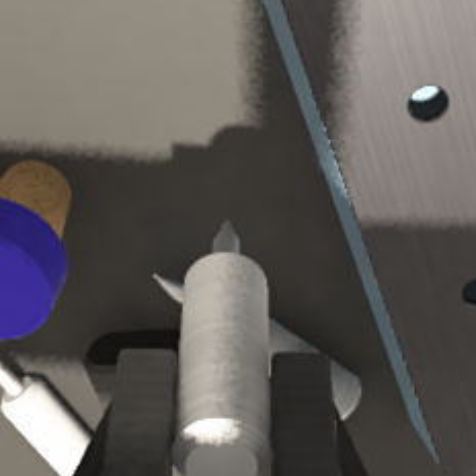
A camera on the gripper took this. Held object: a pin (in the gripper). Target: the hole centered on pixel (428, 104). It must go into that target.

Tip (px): (227, 222)
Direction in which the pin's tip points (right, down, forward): [0.02, -0.59, 0.80]
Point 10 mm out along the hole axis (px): (436, 130)
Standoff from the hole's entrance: 15 mm
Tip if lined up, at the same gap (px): (441, 144)
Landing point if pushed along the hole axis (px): (227, 179)
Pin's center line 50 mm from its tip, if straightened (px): (222, 413)
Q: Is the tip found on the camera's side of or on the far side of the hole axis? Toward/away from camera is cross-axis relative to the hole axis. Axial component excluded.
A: Far side
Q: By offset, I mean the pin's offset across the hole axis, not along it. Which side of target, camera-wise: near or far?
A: Far.
